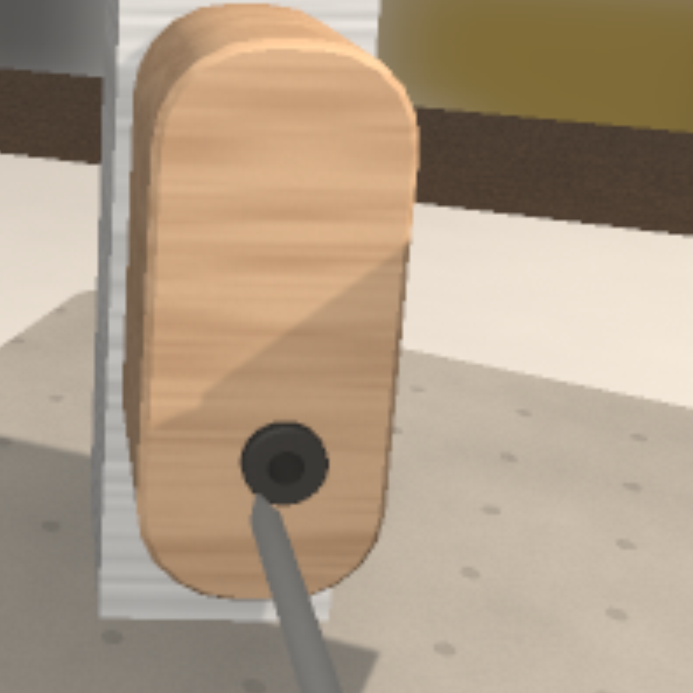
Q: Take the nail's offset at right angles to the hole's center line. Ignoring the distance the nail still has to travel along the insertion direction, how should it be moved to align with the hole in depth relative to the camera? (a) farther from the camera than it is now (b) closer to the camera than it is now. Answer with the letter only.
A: a

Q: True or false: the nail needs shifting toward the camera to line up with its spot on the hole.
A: False

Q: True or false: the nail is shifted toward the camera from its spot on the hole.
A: True

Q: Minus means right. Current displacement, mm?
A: 3.9 mm

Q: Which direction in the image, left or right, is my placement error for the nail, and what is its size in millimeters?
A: Left, 3.9 mm

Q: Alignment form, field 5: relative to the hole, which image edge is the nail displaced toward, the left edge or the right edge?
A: Left edge
